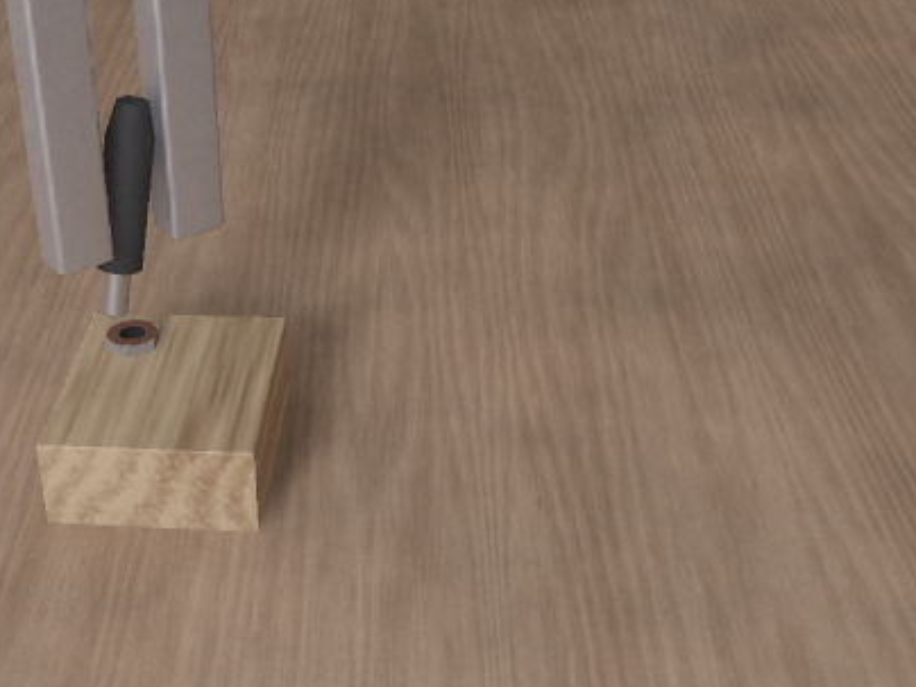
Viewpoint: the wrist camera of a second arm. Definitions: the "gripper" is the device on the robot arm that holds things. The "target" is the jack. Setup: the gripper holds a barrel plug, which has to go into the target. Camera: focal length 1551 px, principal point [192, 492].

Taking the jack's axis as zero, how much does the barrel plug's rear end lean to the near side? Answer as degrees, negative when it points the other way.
-5
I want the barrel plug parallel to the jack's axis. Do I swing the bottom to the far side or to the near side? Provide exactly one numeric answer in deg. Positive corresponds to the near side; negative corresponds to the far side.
-5
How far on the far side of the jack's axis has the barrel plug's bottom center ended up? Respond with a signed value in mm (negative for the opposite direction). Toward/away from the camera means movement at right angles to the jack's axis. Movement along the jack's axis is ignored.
-10
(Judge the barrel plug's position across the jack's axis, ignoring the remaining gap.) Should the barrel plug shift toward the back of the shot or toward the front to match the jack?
Toward the back
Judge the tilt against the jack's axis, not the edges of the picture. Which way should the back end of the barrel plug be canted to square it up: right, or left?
It should be canted left.
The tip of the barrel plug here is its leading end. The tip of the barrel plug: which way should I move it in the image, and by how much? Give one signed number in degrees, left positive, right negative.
-10°
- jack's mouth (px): [132, 332]
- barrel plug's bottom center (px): [114, 314]
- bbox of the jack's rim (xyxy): [119, 326, 145, 339]
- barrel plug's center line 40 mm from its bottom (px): [130, 127]
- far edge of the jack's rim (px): [131, 326]
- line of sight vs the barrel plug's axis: 66 deg
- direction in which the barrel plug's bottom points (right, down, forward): [-0.10, 0.86, 0.50]
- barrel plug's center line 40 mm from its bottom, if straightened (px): [94, 134]
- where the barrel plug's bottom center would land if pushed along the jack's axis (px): [119, 357]
